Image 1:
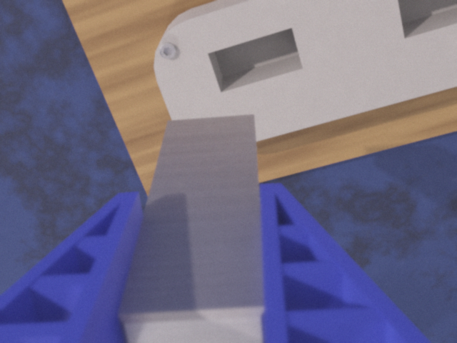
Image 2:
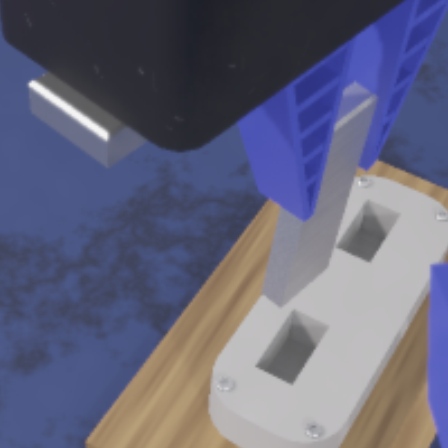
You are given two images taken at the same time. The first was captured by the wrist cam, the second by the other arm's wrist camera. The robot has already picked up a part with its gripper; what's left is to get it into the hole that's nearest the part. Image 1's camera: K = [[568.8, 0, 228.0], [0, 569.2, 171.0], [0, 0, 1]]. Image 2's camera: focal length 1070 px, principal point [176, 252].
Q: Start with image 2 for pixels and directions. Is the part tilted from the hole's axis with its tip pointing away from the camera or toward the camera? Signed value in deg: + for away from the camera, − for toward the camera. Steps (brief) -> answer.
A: Tip at [294, 282]
50 mm back along its center line: [337, 118]
If it were straight, that would be at [326, 114]
The difference has a component of 2.1 px toward the camera
At about 3.63 px/mm, that's 2.1 / 3.63 = 0.6 mm
Its back end leans asin(0.6 / 50) = 1° that way, so its tip points away from the camera
Final answer: +1
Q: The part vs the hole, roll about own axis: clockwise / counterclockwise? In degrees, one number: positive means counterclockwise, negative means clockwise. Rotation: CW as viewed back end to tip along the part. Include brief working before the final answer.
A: Across its tip, its midline runs from [287, 276] to [301, 287]
Matched to the hole, that would run from [285, 277] to [303, 286]
So it's rolled about 13° clockwise
Final answer: -13
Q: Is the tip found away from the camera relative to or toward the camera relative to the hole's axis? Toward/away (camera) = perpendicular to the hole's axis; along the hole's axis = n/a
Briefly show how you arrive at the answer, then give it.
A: Image 2: tip at [294, 282], hole at [292, 346]
Image 1: tip at [212, 129], hole at [255, 61]
Let g be the gap along the axis, d the offset away from image 2's camera, and s the offset to the right in image 2
s ≈ -2.6 mm
In image 2 it looks 13.8 mm out along the axis: 0.59 g + 0.81 d + 0.01 s = 13.8
In image 1 it looks 12.4 mm out along the axis: 0.28 g - 0.5 d + 0.82 s = 12.4
Solving: g = 35.8 mm, d = -9.0 mm
Final answer: Toward
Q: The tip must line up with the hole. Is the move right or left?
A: Right
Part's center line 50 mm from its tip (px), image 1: [195, 315]
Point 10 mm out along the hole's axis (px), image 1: [256, 73]
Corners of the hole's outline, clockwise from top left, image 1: [207, 53], [292, 27], [302, 68], [220, 92]
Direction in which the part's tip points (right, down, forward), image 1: [0.01, -0.49, 0.87]
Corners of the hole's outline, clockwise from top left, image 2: [293, 308], [329, 326], [292, 385], [254, 366]
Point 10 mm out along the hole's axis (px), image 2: [297, 322]
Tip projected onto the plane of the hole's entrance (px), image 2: [277, 372]
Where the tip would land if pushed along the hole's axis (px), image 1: [220, 72]
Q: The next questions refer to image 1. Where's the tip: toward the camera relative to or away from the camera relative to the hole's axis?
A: Away
